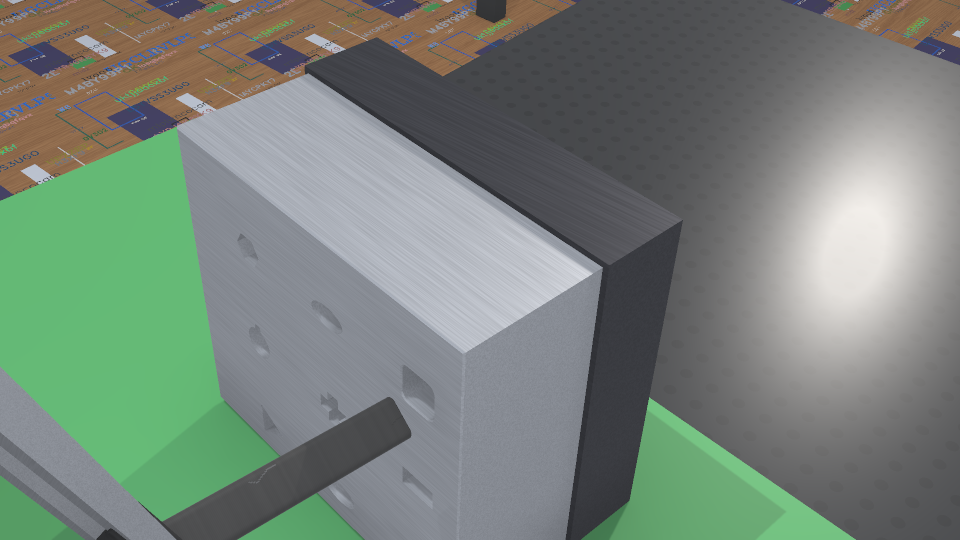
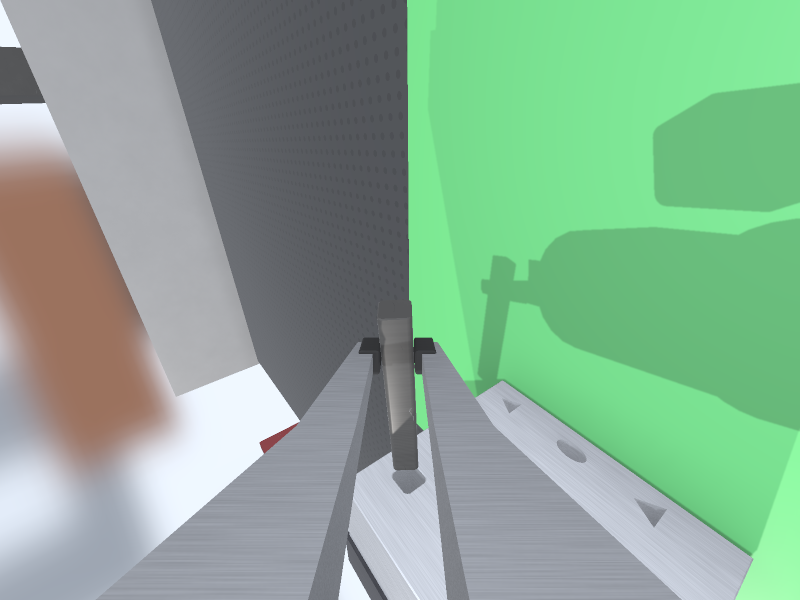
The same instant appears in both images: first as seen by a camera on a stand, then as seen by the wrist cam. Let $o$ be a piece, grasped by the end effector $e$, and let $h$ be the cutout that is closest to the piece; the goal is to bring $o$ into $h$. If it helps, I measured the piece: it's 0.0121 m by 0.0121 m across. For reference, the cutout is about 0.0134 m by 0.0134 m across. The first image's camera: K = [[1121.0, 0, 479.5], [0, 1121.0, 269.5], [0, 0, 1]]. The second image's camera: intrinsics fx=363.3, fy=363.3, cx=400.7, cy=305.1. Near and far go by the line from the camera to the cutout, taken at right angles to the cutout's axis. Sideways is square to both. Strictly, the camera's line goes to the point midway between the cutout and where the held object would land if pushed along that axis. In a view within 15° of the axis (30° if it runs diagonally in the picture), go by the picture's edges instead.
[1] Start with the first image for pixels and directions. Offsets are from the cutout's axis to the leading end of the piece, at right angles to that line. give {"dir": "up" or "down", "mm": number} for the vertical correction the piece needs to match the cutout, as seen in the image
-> {"dir": "up", "mm": 2.7}

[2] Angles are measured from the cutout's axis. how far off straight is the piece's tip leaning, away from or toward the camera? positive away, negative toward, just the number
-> +3°

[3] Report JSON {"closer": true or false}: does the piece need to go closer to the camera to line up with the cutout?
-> {"closer": false}

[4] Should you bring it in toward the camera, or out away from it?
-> Out away from it

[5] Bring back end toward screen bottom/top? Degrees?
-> Toward screen bottom, 2°
